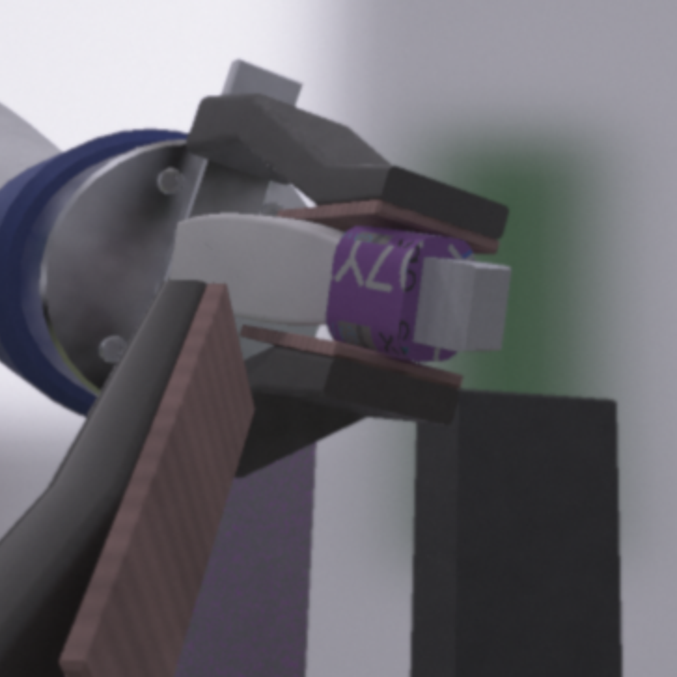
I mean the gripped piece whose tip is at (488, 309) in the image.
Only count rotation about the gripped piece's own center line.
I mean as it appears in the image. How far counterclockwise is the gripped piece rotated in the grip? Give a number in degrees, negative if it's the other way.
12
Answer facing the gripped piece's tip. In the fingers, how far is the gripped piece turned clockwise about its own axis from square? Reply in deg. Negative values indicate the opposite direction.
-12
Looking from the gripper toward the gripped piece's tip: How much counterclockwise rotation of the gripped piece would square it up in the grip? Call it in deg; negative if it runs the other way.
12
